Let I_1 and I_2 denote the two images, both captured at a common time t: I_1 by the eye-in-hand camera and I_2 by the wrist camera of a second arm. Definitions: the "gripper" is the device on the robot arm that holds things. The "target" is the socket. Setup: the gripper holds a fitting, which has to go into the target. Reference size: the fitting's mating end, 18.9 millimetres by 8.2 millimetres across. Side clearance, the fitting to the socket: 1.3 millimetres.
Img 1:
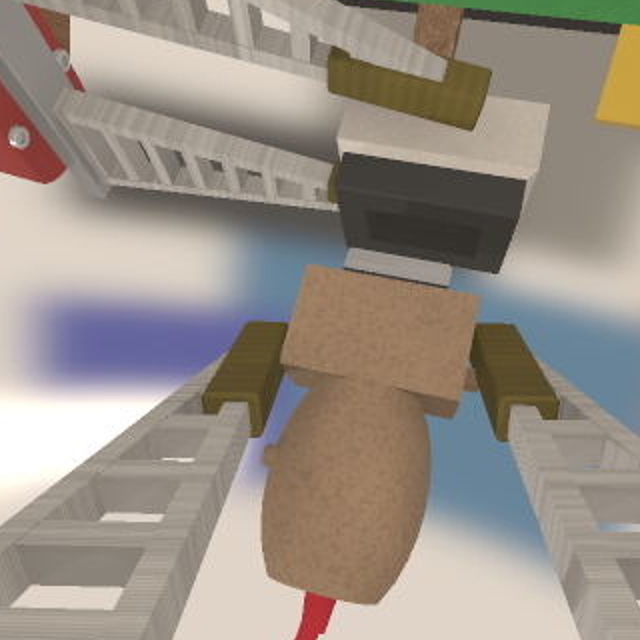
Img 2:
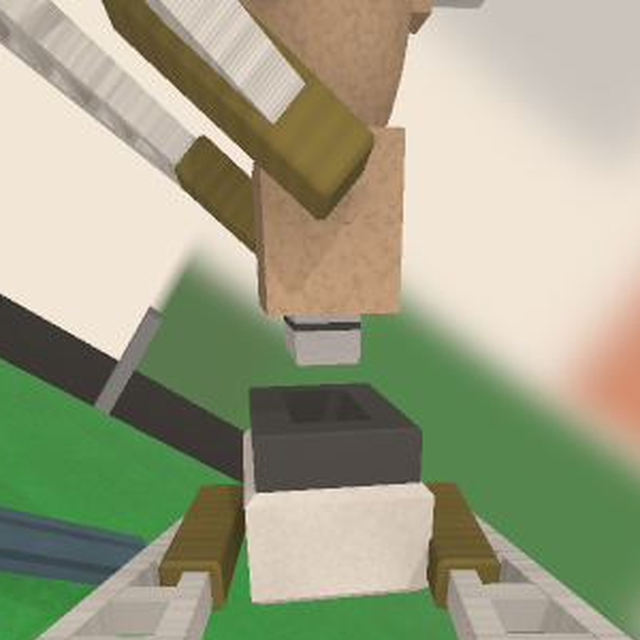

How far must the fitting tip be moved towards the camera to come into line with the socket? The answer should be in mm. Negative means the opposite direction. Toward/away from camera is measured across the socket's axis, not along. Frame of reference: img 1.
0
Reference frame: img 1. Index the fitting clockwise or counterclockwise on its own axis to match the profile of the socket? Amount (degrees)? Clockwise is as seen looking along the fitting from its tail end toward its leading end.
0°
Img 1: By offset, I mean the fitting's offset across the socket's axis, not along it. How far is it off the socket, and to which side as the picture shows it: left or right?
3 mm to the left
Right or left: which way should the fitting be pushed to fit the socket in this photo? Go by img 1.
It should be pushed to the right.
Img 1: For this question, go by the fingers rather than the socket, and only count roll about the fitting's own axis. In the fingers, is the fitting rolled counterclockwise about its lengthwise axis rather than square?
Yes
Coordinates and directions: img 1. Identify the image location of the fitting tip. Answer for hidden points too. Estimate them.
(400, 265)
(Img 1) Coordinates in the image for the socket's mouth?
(422, 234)
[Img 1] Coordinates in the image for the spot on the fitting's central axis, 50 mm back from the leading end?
(333, 543)
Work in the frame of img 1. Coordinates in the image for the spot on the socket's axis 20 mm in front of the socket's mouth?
(399, 330)
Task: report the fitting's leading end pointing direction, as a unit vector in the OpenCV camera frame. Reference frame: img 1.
[0.23, -0.93, 0.29]
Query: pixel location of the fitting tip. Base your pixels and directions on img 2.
(318, 355)
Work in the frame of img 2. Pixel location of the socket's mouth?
(321, 404)
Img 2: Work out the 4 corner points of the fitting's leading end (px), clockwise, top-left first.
(286, 348), (335, 346), (357, 363), (297, 365)
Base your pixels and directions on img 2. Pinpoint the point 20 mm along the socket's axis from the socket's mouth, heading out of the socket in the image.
(319, 261)
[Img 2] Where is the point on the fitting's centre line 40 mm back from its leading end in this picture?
(312, 3)
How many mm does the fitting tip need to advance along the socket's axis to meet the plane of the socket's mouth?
8 mm
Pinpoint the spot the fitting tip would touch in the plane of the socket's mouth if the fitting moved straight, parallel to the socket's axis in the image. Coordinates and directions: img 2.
(319, 408)
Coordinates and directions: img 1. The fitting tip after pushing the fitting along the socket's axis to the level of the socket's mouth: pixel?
(409, 230)
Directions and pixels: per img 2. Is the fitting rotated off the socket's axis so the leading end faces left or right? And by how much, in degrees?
0°
